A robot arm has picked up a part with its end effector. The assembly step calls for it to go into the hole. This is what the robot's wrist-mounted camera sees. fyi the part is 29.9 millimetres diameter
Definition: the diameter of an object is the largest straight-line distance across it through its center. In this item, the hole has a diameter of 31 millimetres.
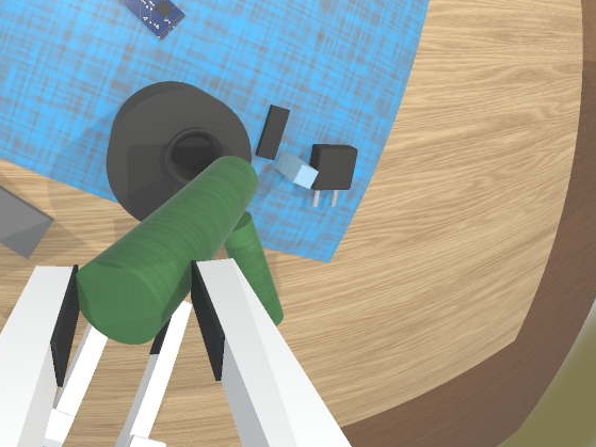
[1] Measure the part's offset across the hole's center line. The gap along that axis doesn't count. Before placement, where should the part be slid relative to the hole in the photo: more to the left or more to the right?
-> It should be slid more to the left.
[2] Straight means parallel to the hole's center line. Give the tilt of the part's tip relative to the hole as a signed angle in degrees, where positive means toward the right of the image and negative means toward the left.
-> +30°
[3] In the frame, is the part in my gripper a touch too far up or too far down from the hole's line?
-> down
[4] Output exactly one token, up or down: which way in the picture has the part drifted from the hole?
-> down
